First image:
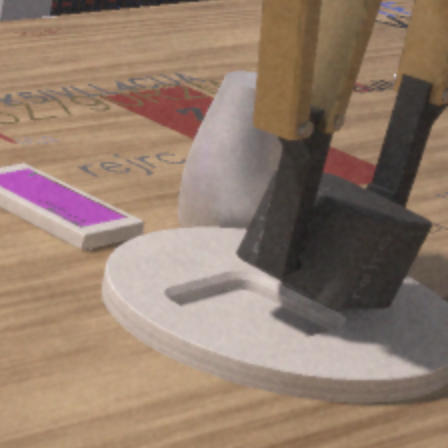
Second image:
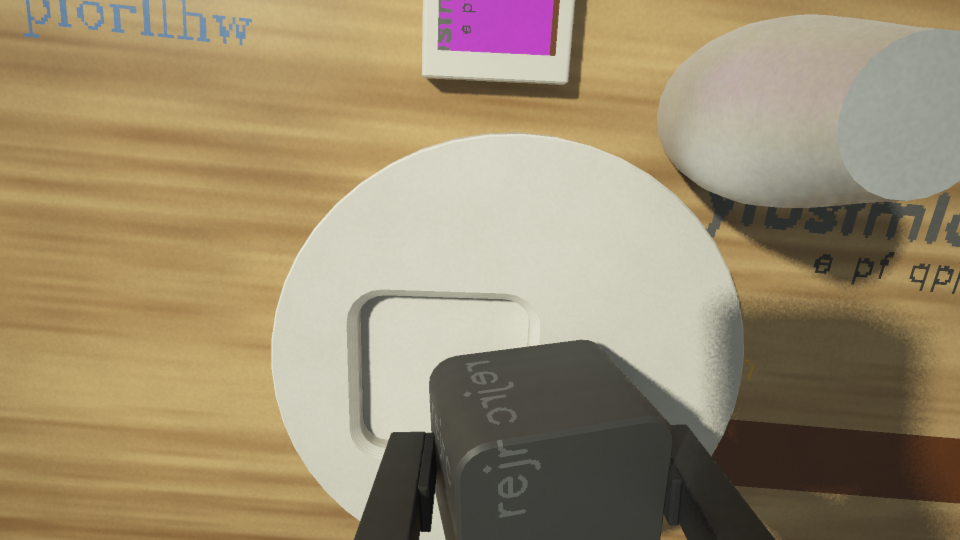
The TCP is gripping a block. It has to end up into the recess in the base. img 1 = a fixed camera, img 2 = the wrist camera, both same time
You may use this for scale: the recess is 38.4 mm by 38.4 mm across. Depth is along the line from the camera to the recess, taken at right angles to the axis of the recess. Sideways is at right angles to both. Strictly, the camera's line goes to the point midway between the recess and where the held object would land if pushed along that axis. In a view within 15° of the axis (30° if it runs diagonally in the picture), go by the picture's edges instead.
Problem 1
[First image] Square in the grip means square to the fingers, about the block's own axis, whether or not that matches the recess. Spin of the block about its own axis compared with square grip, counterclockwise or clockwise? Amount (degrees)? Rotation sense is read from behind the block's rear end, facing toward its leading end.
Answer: clockwise, 1°
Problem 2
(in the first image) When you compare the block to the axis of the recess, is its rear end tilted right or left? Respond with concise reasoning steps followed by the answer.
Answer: Leading end at (311, 281)
20 mm back along its center line: (341, 221)
If it were straight, that would be at (328, 220)
The difference has a component of 12.9 px right
At about 3.61 px/mm, that's 12.9 / 3.61 = 3.6 mm
Its rear end leans asin(3.6 / 20) = 10° that way, so its leading end points left
Final answer: right
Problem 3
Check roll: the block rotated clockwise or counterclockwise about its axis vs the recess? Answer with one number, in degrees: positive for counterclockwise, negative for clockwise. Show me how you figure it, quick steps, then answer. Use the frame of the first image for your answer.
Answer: Across its leading end, its midline runs from (262, 254) to (363, 309)
Matched to the recess, that would run from (264, 254) to (361, 309)
So it's rolled about 4° counterclockwise
Final answer: 4
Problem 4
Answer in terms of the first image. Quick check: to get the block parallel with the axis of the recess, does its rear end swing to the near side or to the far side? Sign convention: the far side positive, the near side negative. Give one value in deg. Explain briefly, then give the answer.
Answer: If it were straight, the block would be seen about 68° from end-on
It's seen about 77° from end-on
Its rear end leans 77 - 68 = 9° to the far side, so its leading end points to the near side
Final answer: -9
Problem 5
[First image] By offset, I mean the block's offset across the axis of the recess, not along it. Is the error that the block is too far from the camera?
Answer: Yes
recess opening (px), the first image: (254, 306)
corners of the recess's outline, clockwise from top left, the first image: (162, 292), (245, 270), (348, 320), (264, 345)
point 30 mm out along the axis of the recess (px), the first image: (278, 215)
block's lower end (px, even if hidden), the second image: (517, 423)
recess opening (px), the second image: (442, 380)
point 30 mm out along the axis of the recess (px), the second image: (433, 461)
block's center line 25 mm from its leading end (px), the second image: (559, 508)
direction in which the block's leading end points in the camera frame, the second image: [-0.23, -0.34, 0.91]
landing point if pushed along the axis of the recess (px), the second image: (515, 405)
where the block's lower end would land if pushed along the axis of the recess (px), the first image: (305, 303)
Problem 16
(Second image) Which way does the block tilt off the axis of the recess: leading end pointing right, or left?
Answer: left
